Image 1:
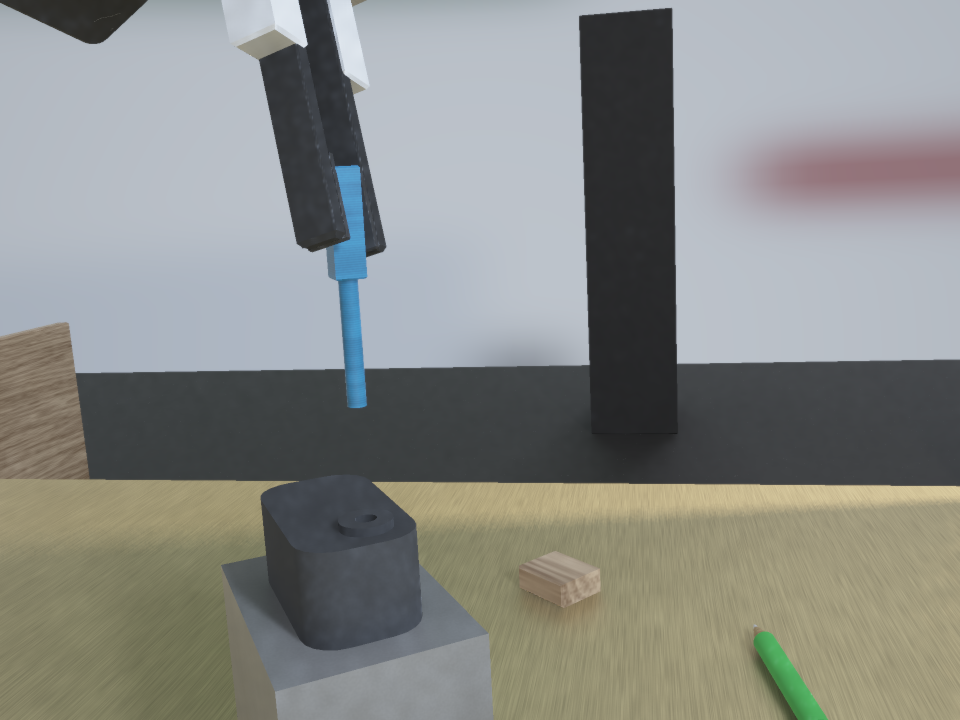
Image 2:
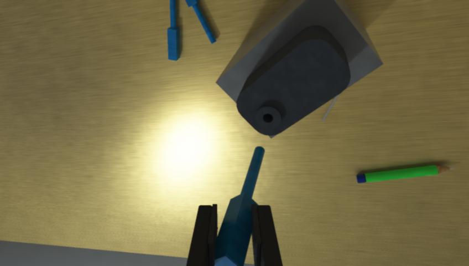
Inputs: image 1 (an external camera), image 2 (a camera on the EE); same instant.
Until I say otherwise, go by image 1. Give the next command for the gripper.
It's lined up and straight, so guide it straight in.
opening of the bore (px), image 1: [365, 518]
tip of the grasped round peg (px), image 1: [357, 405]
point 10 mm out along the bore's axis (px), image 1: [363, 487]
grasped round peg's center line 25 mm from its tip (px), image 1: [351, 323]
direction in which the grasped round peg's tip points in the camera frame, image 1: [0.04, 0.98, 0.20]
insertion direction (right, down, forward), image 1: [0.05, 0.98, 0.18]
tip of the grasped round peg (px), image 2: [259, 150]
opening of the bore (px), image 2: [268, 118]
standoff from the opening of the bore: 35.6 mm
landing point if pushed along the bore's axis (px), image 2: [268, 118]
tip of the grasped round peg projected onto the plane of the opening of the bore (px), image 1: [365, 518]

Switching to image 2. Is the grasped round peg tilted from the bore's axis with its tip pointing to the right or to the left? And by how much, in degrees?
1.2° right

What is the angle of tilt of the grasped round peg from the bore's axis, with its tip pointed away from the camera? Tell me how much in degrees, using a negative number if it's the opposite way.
-1.2

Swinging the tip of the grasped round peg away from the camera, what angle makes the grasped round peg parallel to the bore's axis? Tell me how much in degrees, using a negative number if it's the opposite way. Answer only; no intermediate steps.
+1.2
